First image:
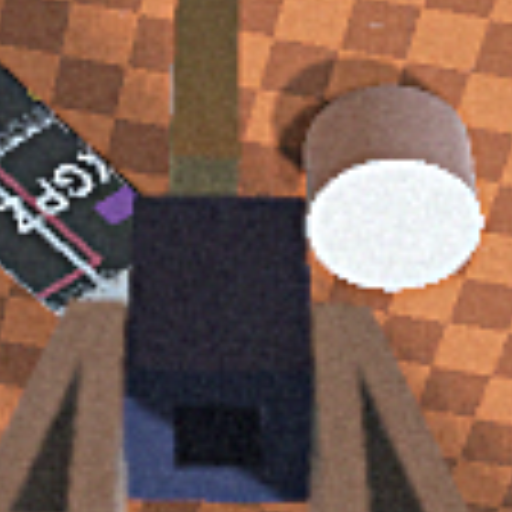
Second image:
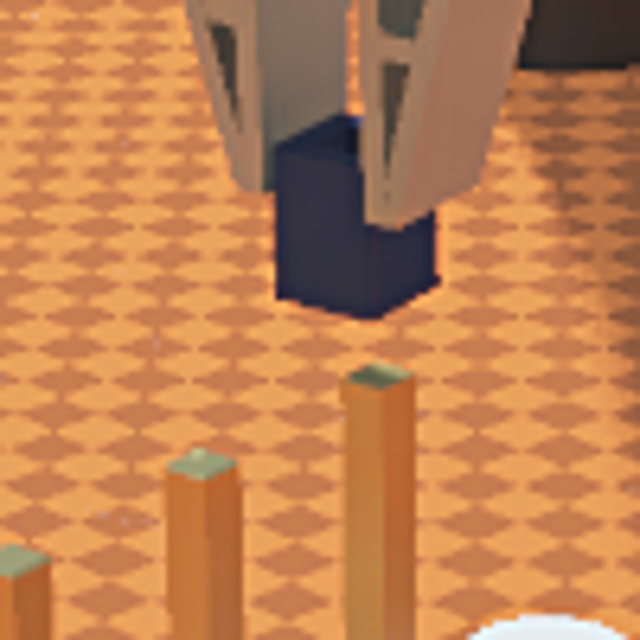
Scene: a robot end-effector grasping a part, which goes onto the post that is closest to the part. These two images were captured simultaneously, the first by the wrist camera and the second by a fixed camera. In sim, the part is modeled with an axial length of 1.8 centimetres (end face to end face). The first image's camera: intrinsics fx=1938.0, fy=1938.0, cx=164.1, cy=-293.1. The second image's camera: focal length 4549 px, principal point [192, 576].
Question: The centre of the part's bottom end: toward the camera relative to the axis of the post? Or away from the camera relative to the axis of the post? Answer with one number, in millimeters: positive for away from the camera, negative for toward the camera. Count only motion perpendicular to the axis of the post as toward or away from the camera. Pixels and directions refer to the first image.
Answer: -1.9
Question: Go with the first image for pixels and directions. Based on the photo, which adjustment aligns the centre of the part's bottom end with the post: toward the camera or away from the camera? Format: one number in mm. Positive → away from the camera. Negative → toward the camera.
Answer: 1.9
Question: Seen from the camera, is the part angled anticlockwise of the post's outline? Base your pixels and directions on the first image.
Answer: Yes
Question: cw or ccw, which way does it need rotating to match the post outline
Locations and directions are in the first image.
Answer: cw
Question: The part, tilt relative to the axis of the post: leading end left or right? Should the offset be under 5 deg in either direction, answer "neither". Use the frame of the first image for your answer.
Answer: neither
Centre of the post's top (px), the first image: [203, 186]
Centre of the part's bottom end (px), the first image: [219, 256]
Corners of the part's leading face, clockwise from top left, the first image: [133, 190], [306, 193], [301, 319], [135, 316]
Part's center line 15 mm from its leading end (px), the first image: [218, 403]
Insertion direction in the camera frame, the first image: [0.03, -0.48, 0.88]
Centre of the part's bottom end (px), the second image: [357, 293]
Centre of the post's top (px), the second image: [377, 373]
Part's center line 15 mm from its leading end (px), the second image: [355, 167]
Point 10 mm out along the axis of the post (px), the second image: [376, 291]
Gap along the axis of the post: 10.1 mm
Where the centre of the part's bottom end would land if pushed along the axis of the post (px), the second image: [358, 376]
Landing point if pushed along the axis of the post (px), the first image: [219, 170]
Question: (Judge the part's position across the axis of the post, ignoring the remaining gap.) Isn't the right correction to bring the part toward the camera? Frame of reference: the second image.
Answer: No
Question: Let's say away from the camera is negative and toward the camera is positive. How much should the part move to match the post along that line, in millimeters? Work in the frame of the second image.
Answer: -0.7 mm
